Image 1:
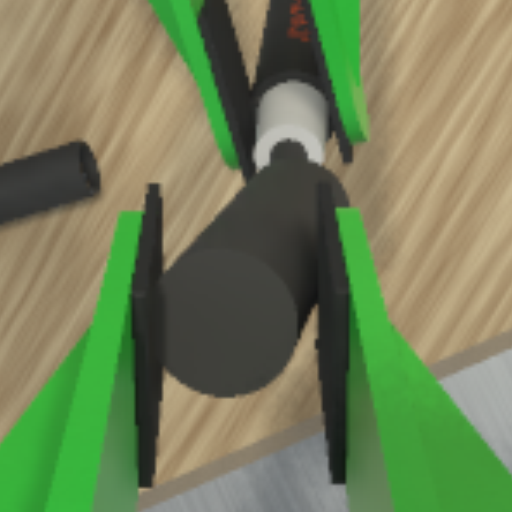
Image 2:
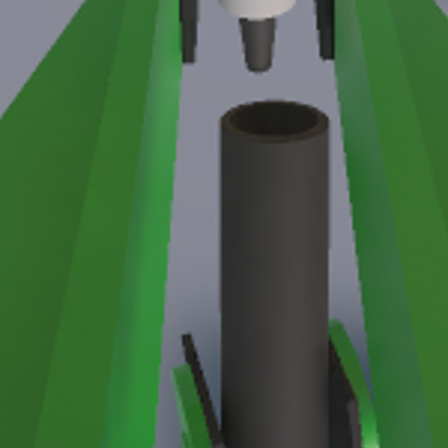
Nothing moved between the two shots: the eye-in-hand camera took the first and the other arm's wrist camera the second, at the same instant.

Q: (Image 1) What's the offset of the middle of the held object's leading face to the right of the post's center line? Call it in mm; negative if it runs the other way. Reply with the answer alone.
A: 2
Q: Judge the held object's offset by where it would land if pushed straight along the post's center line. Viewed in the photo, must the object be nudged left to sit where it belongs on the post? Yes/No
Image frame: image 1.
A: Yes
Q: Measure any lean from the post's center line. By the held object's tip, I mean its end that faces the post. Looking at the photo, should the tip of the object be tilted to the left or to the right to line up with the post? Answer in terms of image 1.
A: To the left.
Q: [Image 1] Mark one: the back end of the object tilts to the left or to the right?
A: left
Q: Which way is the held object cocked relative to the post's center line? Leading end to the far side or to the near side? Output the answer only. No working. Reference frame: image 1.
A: Far side
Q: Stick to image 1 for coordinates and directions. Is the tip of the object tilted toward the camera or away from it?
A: away
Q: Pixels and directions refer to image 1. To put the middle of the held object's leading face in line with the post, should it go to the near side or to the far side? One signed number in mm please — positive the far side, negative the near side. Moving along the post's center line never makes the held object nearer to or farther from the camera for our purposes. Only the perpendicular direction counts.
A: 1
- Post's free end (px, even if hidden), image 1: [285, 187]
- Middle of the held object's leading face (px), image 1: [295, 212]
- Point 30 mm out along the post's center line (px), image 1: [271, 307]
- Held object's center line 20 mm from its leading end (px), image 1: [271, 248]
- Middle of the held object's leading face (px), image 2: [274, 119]
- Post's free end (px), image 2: [258, 65]
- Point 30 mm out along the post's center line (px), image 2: [264, 258]
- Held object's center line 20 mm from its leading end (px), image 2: [274, 272]
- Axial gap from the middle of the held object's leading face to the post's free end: 8 mm
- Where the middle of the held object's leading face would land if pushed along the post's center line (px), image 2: [273, 65]
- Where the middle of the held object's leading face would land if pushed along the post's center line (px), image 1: [298, 184]
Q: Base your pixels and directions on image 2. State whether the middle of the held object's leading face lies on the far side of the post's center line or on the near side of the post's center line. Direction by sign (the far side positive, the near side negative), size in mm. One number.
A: 0
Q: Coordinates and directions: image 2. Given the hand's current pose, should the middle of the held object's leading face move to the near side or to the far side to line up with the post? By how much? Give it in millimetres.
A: 0 mm
